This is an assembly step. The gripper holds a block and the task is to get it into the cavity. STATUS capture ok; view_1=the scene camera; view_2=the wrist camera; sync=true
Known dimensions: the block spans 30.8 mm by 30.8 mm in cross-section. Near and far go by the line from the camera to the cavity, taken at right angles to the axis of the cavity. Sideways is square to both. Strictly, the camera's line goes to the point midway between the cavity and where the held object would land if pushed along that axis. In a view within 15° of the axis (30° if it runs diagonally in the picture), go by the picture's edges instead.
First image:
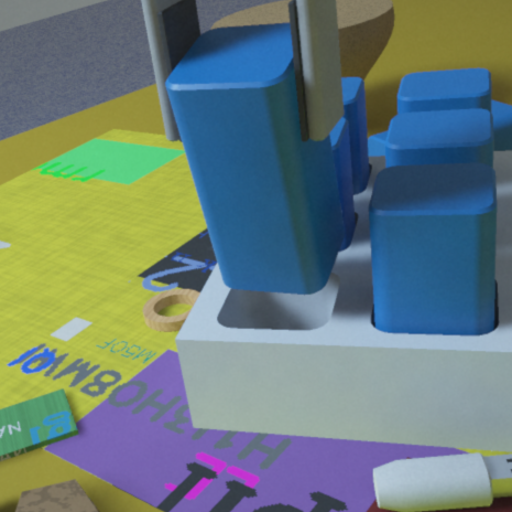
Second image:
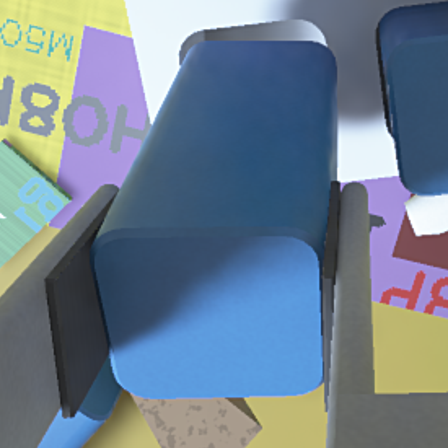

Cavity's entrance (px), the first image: [279, 298]
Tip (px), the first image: [284, 258]
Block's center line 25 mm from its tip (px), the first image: [269, 187]
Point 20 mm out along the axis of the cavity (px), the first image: [272, 238]
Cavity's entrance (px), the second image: [260, 96]
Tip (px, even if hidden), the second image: [264, 106]
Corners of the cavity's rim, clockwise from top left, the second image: [173, 33], [322, 15], [341, 156], [200, 173]
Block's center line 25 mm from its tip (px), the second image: [250, 169]
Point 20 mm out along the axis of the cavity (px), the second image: [247, 120]
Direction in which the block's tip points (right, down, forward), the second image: [-0.05, -0.47, 0.88]
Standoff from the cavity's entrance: 13 mm
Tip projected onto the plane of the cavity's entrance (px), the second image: [271, 91]
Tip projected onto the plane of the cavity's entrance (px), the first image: [289, 297]
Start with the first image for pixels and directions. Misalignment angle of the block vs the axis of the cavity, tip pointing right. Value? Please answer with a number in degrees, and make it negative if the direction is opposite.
+4
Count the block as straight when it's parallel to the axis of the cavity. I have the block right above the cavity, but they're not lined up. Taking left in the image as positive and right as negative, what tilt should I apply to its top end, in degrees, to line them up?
-4°
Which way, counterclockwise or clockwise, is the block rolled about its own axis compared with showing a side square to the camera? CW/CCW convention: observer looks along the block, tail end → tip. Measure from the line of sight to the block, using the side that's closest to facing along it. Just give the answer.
Clockwise
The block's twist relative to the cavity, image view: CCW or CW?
CW
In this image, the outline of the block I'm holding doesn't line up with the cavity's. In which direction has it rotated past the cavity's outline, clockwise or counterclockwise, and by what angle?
Clockwise, 7°.
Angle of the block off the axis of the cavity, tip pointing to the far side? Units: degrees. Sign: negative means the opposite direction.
+11
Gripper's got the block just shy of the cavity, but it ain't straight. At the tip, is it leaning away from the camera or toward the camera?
Away
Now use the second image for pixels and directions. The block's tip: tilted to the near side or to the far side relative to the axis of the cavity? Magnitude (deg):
11° to the near side
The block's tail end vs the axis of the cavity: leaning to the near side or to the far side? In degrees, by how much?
11° to the far side
